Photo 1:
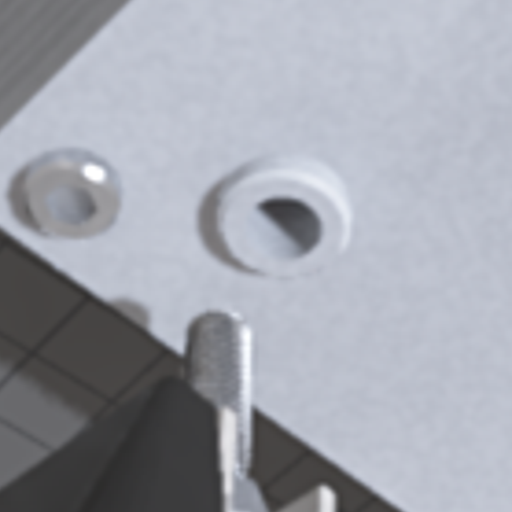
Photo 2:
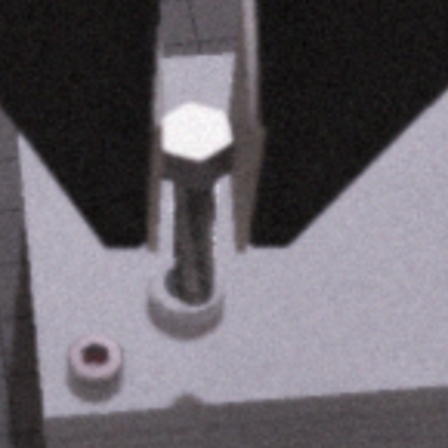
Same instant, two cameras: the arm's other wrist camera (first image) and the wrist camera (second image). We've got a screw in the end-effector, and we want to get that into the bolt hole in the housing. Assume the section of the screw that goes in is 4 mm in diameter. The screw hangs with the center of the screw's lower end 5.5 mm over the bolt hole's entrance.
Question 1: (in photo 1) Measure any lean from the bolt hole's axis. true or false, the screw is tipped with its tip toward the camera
false
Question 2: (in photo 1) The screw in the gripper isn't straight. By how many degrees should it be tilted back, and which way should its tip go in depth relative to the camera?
6°, tip toward the camera
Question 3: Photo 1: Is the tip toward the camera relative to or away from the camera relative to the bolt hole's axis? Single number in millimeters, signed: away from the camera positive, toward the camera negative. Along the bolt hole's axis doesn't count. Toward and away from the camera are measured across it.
3.9
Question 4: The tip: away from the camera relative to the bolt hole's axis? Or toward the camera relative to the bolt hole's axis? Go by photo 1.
Away
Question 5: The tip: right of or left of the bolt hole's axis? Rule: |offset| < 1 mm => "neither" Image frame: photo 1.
Left
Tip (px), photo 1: (219, 334)
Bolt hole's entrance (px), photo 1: (283, 228)
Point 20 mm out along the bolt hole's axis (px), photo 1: (270, 464)
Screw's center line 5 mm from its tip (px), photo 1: (216, 384)
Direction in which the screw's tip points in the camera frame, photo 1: [-0.03, -0.67, 0.74]
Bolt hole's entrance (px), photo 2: (186, 282)
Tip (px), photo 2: (194, 292)
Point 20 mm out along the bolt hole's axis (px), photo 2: (199, 145)
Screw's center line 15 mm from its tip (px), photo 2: (194, 176)
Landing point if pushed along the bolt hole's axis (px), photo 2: (191, 324)
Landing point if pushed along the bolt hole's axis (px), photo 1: (224, 275)
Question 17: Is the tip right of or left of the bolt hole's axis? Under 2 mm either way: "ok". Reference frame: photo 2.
ok
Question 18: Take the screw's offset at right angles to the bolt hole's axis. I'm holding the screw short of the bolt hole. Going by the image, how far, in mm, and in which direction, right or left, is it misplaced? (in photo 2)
0.9 mm, right
